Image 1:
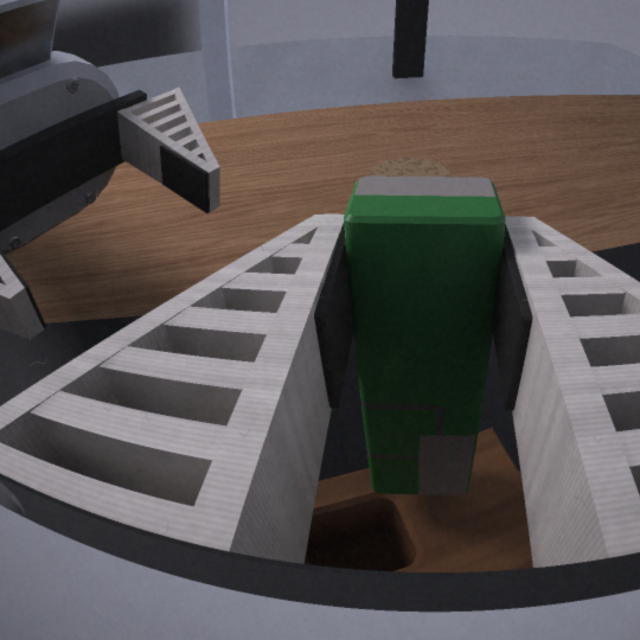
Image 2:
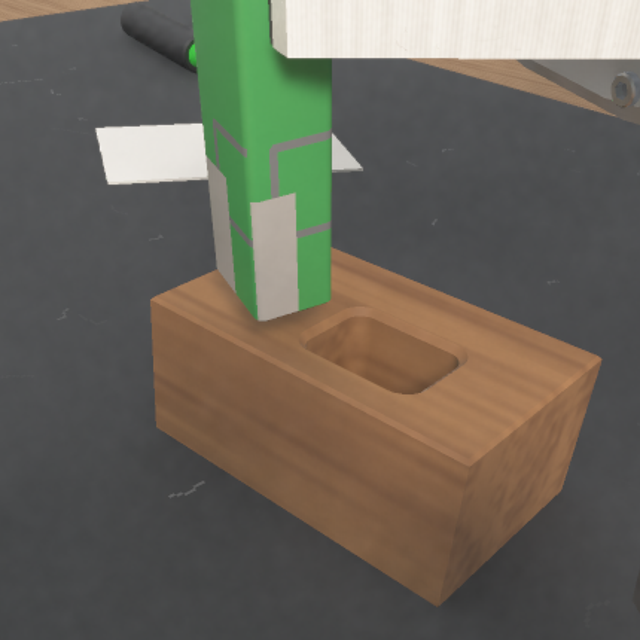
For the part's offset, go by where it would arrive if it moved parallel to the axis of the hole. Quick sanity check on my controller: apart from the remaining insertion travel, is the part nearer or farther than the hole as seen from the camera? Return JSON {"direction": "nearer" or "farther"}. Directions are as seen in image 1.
{"direction": "farther"}

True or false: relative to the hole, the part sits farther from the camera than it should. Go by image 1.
True

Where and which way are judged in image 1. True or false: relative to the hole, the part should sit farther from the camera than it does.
False

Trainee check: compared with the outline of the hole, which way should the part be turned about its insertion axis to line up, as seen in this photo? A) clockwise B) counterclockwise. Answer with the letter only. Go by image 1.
B

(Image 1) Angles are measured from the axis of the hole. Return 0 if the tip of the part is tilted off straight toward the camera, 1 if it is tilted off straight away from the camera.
0

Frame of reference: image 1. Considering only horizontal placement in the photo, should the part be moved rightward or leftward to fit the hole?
It should be moved leftward.

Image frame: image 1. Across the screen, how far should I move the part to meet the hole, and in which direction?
13 mm to the left

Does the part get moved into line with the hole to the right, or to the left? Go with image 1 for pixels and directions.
left

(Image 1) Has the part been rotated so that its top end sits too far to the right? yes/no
no
